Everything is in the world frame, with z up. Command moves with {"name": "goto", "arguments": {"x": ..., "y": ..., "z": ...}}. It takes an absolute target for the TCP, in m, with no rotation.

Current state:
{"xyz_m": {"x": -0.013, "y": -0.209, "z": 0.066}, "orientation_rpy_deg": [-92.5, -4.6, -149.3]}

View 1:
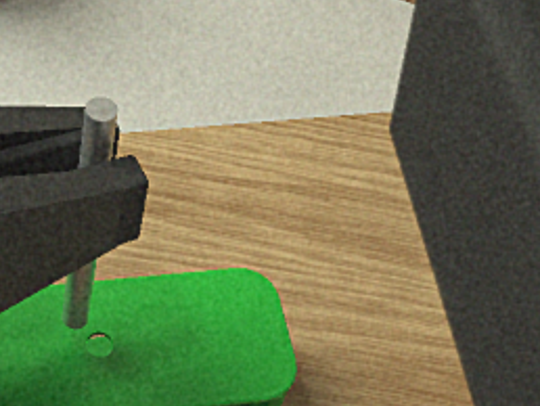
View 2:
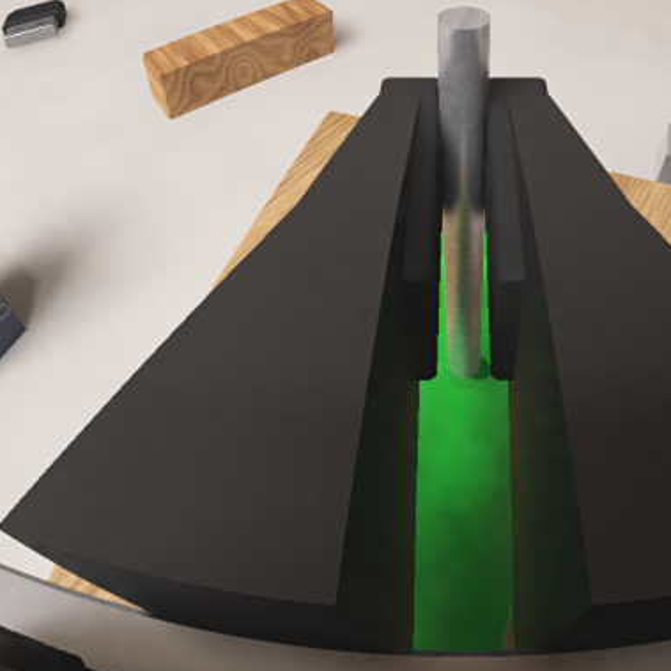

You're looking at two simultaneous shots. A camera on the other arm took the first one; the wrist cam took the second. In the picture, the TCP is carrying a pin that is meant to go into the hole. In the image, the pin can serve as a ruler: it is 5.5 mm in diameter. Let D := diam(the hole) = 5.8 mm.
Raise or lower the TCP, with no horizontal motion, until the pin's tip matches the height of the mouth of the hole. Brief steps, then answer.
Now at {"x": -0.013, "y": -0.209, "z": 0.066}
Move by {"x": 0.000, "y": 0.000, "z": -0.009}
x: -0.013 + 0.000 = -0.013
y: -0.209 + 0.000 = -0.209
z: 0.066 - 0.009 = 0.057
Final answer: {"name": "goto", "arguments": {"x": -0.013, "y": -0.209, "z": 0.057}}
